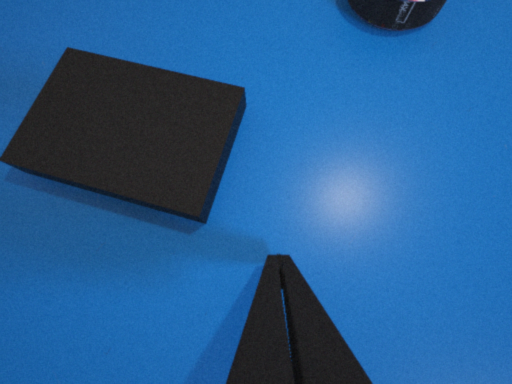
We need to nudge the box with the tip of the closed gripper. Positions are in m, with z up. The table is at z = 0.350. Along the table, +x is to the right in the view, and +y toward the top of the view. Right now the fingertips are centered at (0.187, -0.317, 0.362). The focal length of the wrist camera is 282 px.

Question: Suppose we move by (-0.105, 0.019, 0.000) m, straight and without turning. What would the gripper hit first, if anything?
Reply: Nothing

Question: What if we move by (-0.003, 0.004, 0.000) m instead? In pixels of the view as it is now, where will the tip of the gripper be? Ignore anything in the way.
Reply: (272, 256)
